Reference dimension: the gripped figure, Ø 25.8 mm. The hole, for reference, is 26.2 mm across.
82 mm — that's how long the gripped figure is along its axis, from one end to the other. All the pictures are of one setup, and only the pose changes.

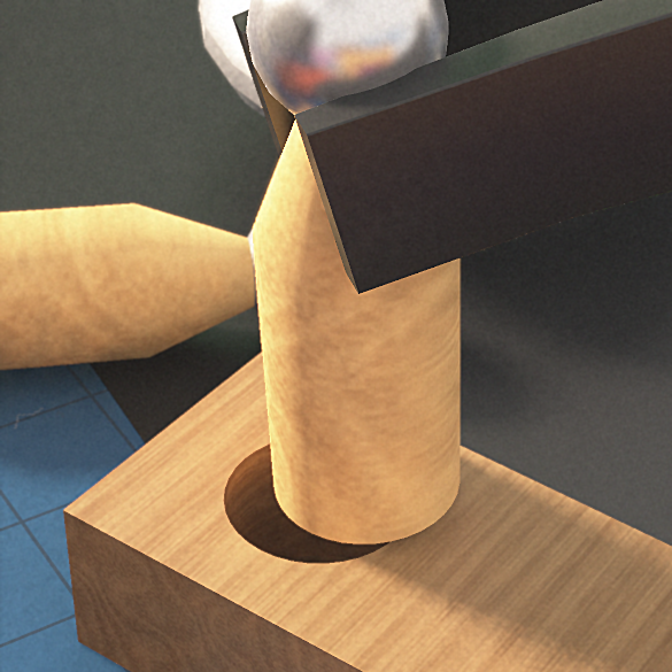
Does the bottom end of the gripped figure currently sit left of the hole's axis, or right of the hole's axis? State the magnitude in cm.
0.7 cm right
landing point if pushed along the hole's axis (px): (367, 486)
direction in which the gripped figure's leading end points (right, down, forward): [-0.03, 0.76, 0.65]

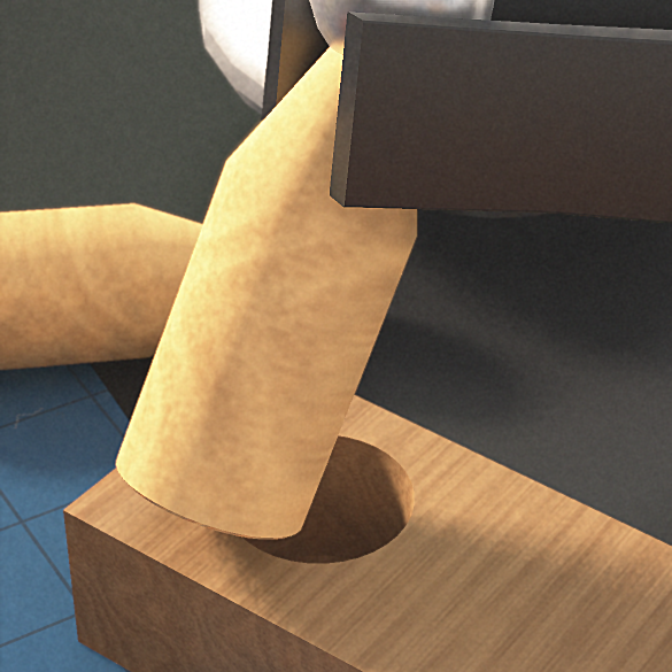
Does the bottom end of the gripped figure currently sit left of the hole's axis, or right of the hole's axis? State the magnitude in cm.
1.5 cm left
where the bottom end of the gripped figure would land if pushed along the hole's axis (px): (211, 531)
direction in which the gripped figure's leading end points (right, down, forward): [-0.38, 0.90, 0.21]

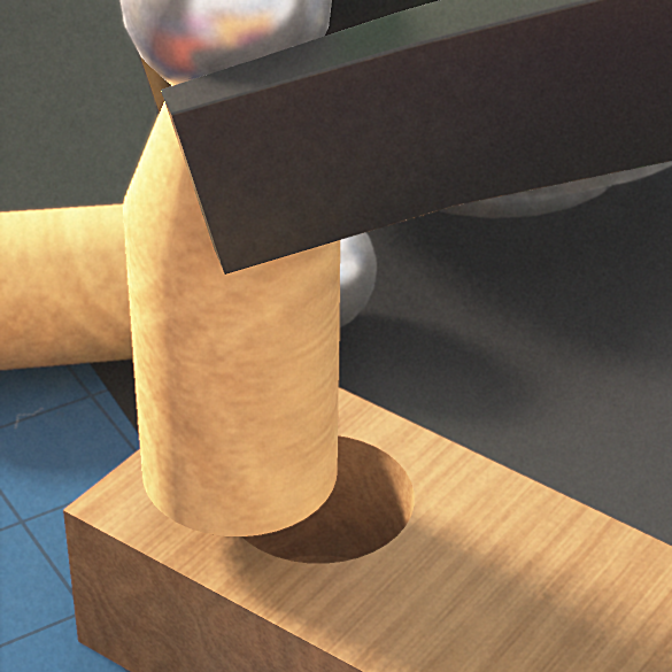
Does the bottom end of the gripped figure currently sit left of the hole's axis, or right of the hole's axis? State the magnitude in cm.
1.1 cm left
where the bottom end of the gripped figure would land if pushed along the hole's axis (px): (241, 511)
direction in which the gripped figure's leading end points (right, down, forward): [-0.08, 0.76, 0.64]

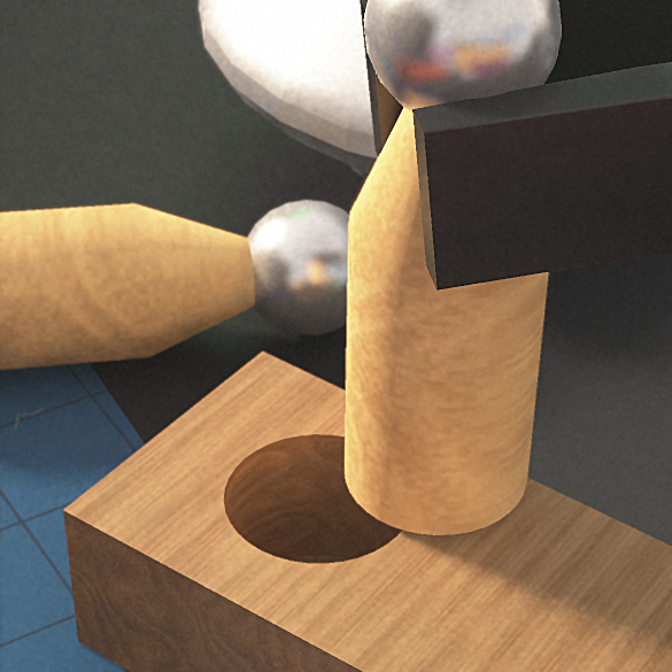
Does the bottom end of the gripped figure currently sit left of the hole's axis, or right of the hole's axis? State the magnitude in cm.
1.6 cm right
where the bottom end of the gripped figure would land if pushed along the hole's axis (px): (436, 474)
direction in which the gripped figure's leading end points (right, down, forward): [-0.08, 0.76, 0.64]

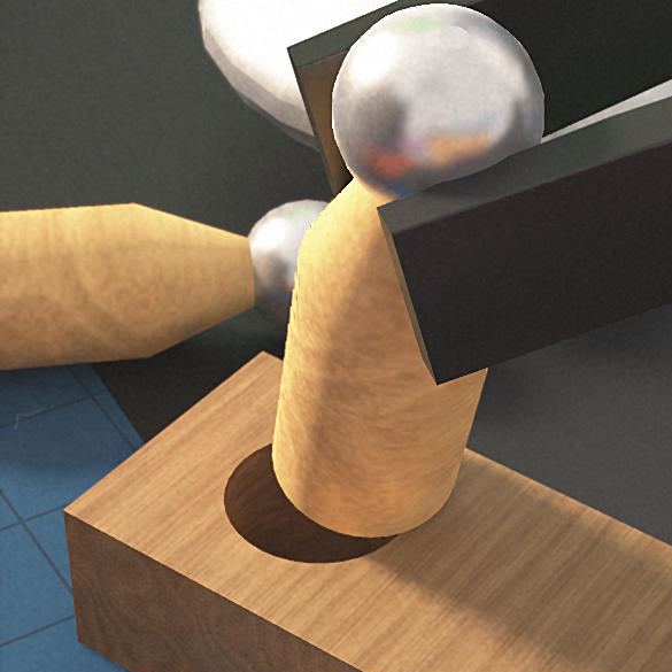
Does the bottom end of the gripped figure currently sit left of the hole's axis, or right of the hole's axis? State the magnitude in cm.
0.6 cm right
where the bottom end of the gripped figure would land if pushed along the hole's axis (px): (364, 478)
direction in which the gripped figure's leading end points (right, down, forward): [-0.19, 0.55, 0.81]

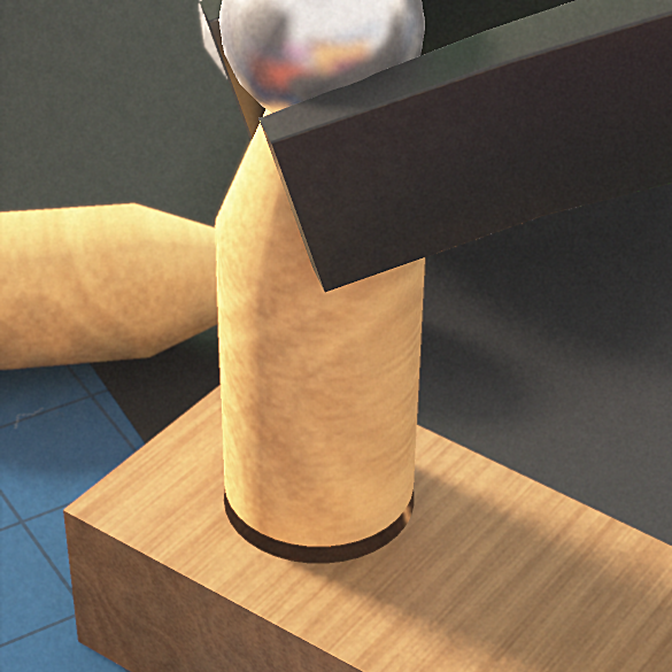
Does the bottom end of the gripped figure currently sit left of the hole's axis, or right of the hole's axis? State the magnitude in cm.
0.0 cm
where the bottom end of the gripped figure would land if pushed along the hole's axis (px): (319, 496)
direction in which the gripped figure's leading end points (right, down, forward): [-0.08, 0.76, 0.64]

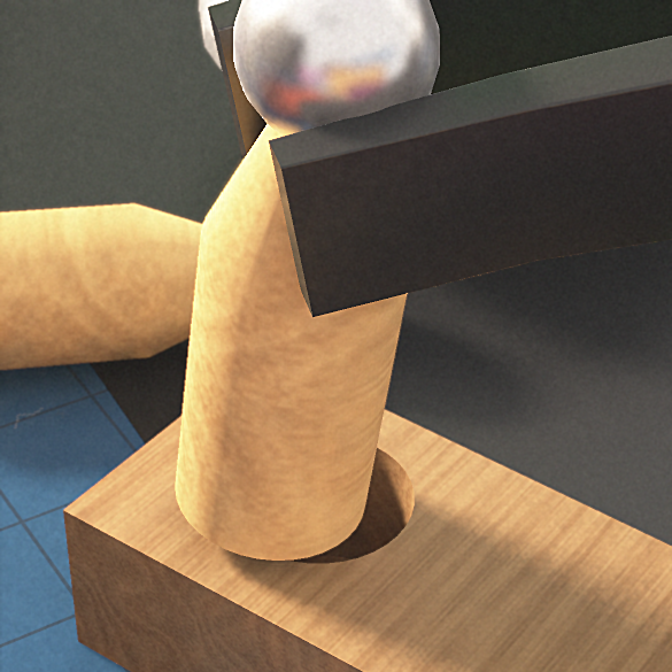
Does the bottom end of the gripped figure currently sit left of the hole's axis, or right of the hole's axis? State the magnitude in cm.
0.7 cm left
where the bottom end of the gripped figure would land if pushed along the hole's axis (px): (271, 507)
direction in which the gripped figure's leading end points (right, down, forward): [-0.20, 0.73, 0.65]

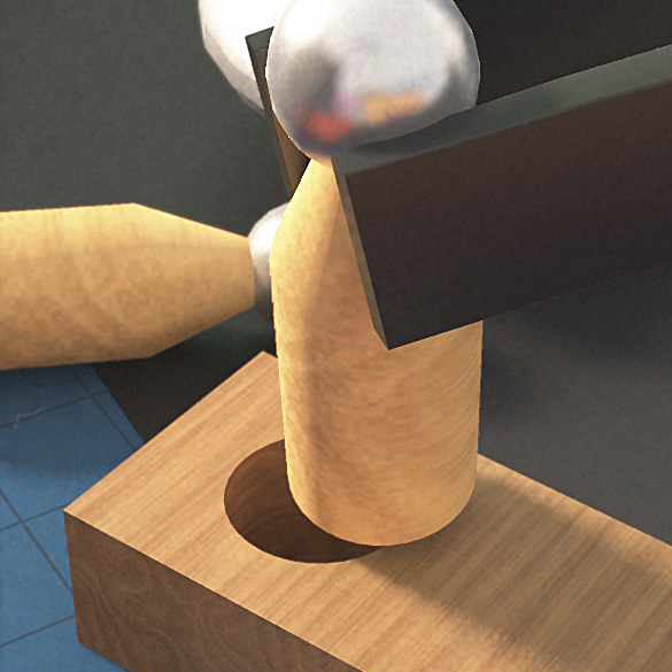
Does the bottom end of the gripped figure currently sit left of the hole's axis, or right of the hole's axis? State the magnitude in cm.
0.9 cm right
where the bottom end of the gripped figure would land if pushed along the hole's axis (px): (381, 496)
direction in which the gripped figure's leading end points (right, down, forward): [-0.05, 0.63, 0.77]
